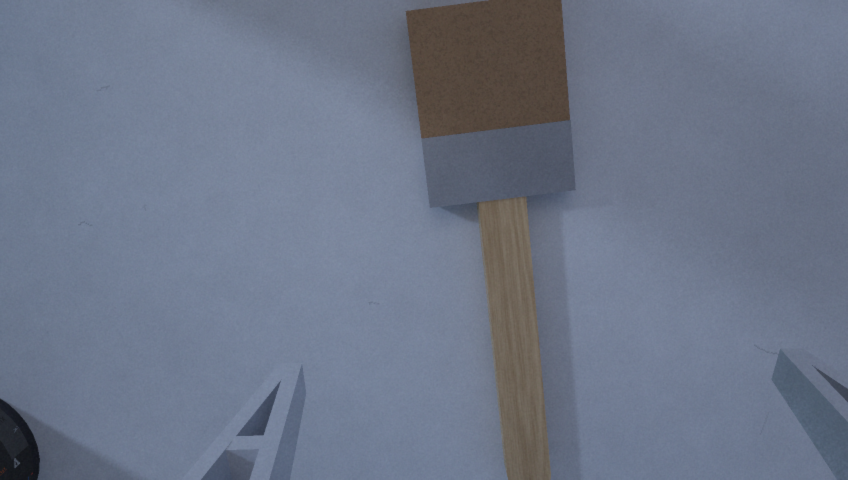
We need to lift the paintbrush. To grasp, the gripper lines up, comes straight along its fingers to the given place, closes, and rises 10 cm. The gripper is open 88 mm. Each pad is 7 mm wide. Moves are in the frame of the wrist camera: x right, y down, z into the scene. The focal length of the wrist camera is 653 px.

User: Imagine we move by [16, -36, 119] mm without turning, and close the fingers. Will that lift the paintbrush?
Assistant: No.

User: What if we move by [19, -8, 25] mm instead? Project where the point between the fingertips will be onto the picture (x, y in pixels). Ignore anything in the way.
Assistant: [605, 314]

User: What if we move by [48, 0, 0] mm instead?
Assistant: [799, 371]

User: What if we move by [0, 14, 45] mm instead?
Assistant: [508, 390]

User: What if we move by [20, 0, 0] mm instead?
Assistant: [645, 371]
